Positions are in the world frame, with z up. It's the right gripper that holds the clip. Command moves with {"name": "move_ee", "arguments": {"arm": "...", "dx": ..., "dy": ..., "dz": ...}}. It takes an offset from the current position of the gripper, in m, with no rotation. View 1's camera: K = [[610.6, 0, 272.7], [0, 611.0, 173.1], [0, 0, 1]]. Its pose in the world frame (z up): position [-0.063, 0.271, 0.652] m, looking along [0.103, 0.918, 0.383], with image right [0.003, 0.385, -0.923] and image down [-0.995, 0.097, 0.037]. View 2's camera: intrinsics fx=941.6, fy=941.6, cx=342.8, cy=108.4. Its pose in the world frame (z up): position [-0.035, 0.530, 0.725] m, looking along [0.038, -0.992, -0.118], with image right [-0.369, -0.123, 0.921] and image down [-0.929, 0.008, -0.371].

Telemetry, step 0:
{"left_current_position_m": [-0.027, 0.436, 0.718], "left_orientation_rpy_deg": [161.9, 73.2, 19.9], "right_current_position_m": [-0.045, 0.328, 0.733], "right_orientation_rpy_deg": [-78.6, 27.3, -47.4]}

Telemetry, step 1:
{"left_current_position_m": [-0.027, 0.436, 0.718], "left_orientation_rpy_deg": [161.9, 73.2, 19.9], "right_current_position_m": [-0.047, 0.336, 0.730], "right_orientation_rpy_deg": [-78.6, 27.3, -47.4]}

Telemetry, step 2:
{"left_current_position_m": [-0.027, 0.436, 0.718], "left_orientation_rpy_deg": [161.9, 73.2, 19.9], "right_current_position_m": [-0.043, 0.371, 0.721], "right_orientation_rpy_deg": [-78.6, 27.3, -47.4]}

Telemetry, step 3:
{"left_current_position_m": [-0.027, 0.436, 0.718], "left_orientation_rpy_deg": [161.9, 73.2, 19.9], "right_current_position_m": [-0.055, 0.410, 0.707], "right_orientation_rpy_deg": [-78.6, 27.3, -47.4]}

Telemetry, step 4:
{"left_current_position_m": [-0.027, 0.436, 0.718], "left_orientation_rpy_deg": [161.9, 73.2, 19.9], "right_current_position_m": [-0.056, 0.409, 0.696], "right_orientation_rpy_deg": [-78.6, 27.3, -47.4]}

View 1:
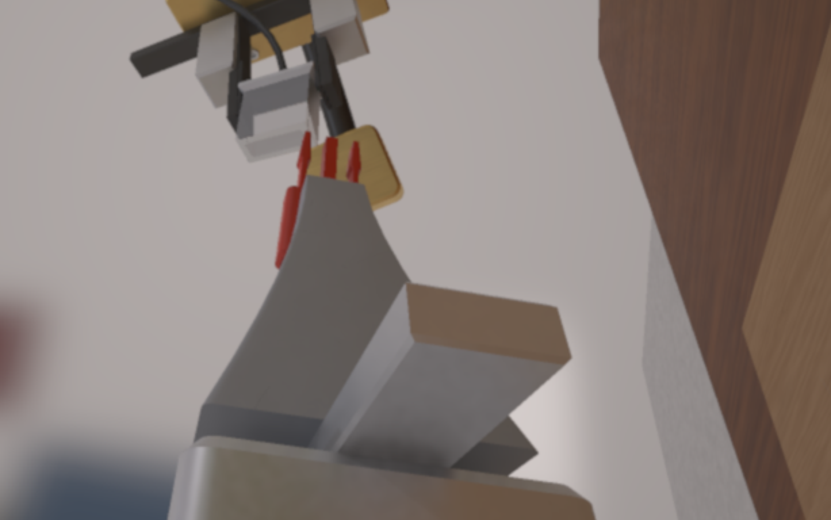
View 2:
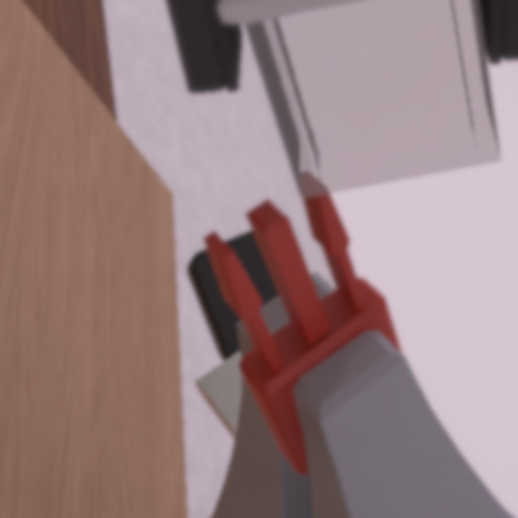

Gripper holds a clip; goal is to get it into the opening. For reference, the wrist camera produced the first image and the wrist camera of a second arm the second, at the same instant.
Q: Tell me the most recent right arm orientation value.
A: [-78.6, 27.3, -47.4]

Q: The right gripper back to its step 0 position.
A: {"name": "move_ee", "arguments": {"arm": "right", "dx": 0.011, "dy": -0.081, "dz": 0.037}}
